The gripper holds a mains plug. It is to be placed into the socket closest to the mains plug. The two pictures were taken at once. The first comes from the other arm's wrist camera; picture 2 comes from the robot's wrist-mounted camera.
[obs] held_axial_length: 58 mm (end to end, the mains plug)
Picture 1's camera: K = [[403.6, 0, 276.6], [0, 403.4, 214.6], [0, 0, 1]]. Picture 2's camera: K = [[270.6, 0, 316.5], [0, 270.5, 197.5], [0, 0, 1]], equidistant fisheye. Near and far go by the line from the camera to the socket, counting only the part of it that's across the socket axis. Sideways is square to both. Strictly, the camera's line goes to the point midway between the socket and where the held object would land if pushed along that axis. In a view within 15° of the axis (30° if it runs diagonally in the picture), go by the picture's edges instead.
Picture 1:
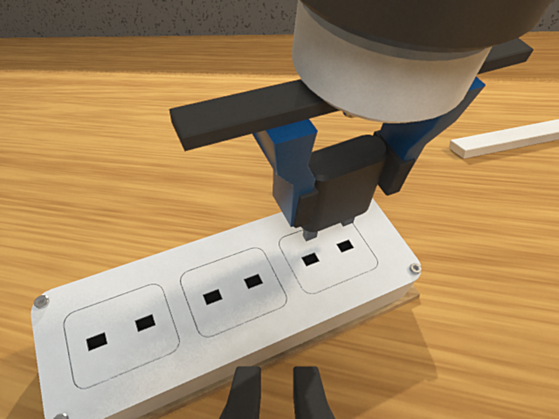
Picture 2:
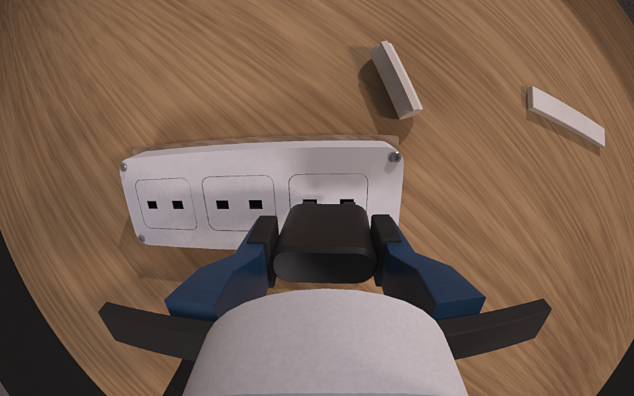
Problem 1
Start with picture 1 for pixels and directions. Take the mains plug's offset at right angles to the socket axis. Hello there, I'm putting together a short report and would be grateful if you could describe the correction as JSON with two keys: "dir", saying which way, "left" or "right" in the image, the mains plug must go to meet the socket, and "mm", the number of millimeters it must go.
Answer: {"dir": "right", "mm": 3.9}

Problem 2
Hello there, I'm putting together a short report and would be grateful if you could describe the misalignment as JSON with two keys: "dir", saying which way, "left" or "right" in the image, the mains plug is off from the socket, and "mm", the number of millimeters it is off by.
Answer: {"dir": "left", "mm": 3.9}

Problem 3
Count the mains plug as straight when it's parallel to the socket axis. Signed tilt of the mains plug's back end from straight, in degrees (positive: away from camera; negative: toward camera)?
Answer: -2°

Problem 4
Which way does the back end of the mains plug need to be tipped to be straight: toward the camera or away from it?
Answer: The back end needs to be tipped away from the camera.

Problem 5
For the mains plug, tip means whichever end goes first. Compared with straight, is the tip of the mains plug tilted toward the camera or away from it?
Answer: The tip is tilted 2° away from the camera.

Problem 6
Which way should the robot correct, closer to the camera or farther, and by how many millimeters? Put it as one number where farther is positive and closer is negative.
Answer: -4.0 mm

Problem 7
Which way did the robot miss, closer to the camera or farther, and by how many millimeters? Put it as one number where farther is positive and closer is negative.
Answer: +4.0 mm

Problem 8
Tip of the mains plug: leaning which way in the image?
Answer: Right

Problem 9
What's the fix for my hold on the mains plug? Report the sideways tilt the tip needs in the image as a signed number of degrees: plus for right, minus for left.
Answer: -2°
